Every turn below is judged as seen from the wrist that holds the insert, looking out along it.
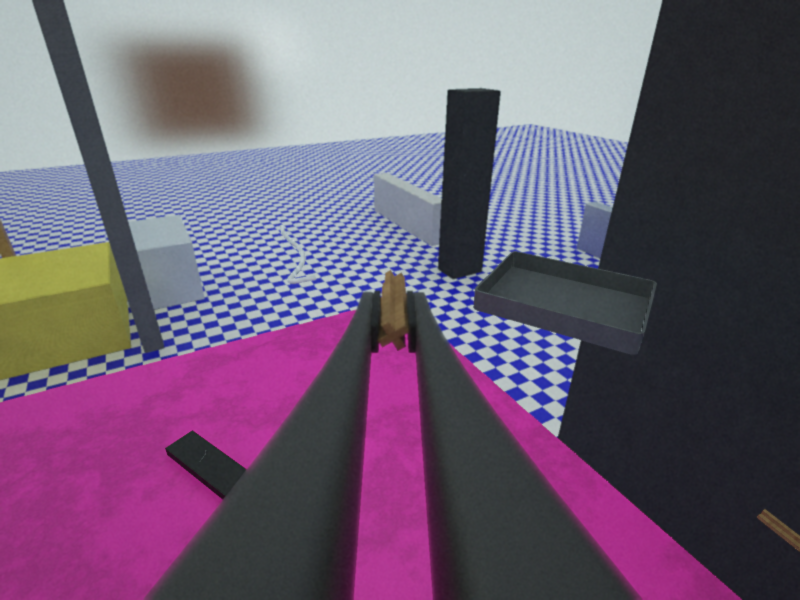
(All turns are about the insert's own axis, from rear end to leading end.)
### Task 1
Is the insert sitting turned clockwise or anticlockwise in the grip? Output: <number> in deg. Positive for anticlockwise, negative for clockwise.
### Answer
+31.4
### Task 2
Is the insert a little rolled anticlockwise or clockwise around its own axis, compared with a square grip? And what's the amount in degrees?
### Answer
Anticlockwise, 31.4°
